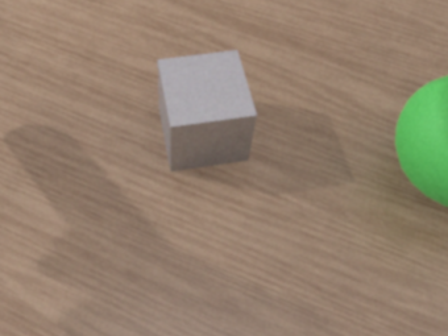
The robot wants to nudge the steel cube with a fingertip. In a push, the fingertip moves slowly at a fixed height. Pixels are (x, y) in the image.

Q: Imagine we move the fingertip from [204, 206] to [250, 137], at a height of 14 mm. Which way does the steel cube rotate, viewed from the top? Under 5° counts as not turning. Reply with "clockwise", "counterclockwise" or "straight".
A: counterclockwise
